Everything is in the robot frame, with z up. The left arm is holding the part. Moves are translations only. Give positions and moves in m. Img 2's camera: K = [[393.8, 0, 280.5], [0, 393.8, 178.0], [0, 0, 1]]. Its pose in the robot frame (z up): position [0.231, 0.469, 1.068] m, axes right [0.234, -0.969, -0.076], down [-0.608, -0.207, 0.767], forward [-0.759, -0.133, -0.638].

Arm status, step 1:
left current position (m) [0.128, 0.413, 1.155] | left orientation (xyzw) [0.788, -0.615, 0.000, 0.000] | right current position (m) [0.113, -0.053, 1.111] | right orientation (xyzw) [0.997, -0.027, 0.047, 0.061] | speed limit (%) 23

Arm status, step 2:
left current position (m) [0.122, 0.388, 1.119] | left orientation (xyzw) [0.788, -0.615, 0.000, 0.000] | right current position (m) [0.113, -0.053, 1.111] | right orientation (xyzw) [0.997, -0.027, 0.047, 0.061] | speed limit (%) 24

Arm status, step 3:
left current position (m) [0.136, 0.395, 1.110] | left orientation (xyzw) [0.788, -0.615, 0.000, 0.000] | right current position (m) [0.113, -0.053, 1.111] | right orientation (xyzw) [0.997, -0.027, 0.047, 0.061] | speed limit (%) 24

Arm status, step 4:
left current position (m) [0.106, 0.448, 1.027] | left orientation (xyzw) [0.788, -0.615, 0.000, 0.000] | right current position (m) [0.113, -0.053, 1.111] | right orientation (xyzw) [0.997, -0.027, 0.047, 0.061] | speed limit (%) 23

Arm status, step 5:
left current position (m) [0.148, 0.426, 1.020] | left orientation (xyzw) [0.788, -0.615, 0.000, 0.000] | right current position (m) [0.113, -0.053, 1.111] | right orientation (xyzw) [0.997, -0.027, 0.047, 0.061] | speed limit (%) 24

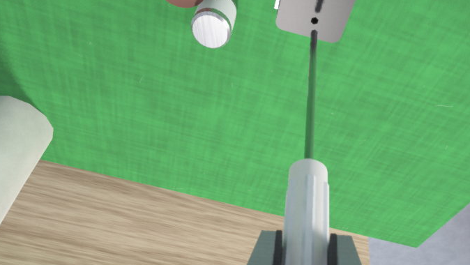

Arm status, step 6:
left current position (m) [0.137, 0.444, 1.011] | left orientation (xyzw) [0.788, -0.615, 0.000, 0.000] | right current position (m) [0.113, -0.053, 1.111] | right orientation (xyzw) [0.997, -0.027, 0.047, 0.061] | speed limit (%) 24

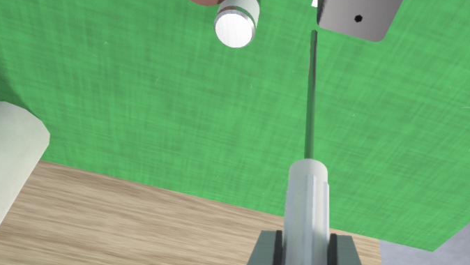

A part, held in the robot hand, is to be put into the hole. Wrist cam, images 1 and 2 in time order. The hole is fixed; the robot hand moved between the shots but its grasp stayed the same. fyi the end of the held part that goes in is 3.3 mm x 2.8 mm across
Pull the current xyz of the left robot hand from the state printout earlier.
[0.137, 0.444, 1.011]
